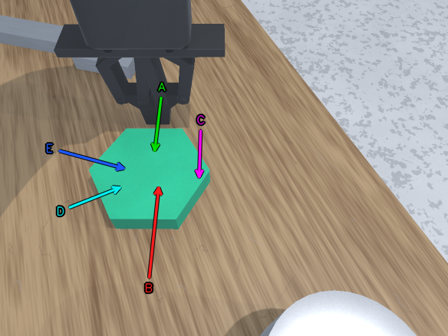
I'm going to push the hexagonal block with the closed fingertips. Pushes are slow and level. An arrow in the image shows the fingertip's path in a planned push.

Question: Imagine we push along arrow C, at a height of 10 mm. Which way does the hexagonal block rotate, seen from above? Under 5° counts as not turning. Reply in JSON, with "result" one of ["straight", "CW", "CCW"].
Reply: {"result": "CW"}
